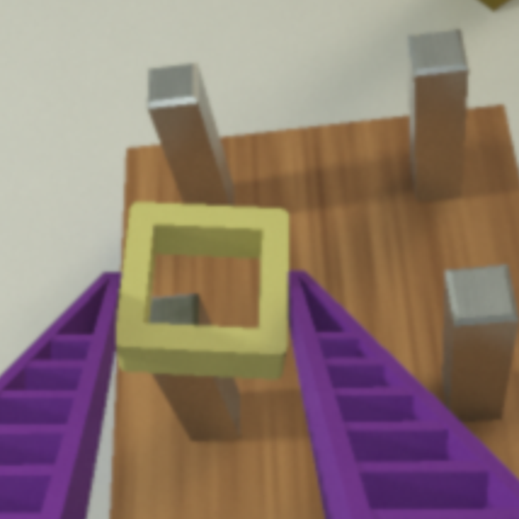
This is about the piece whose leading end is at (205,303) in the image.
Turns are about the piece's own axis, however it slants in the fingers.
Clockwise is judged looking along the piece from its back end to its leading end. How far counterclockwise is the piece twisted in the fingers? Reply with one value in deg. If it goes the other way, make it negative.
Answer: -3.7
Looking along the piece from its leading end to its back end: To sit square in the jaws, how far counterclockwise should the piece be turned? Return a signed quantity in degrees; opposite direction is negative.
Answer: -3.7
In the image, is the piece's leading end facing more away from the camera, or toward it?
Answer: away
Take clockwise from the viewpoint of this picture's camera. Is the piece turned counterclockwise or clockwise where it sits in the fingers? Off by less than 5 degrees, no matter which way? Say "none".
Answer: none
